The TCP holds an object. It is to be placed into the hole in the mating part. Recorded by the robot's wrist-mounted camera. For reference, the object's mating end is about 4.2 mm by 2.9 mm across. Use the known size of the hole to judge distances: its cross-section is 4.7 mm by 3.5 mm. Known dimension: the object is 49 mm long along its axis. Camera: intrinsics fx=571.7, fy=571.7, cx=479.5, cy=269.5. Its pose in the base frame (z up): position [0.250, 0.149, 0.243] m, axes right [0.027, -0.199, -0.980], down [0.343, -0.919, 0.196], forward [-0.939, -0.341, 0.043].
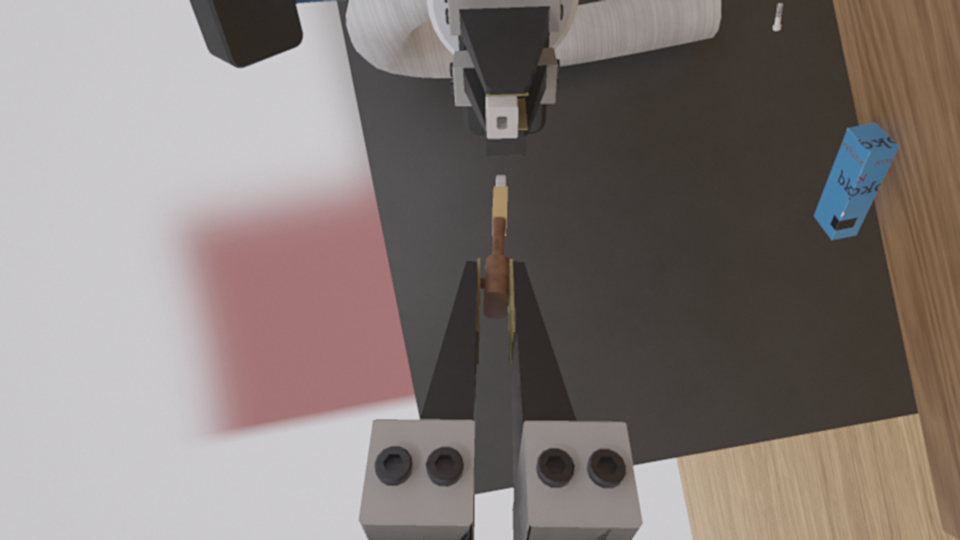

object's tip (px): (501, 180)
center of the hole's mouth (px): (502, 123)
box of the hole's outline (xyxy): [496, 116, 507, 129]
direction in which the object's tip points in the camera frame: [0.05, -0.72, 0.70]
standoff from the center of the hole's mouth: 25.0 mm
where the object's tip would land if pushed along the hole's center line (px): (499, 134)
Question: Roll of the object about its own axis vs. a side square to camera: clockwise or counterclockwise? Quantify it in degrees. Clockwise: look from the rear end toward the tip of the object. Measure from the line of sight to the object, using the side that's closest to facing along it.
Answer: 0°
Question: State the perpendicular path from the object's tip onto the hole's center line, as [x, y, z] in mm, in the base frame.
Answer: [1.9, 3.8, -1.3]
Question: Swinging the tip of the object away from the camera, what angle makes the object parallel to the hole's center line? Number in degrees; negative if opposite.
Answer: 0
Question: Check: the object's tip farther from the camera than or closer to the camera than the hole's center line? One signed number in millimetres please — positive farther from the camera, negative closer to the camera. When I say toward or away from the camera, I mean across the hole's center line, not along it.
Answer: 4.4
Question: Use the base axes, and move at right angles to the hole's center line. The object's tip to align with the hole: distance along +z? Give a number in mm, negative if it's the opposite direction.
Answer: -1.3
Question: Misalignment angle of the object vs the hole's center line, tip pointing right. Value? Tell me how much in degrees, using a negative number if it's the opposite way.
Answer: 2
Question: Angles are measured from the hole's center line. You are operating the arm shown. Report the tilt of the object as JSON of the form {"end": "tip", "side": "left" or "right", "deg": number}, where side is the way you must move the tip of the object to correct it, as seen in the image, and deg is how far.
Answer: {"end": "tip", "side": "left", "deg": 2}
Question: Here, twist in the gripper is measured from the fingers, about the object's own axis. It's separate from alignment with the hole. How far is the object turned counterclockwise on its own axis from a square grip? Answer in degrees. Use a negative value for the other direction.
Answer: 0
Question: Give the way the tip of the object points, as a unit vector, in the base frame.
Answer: [-0.90, 0.41, -0.16]
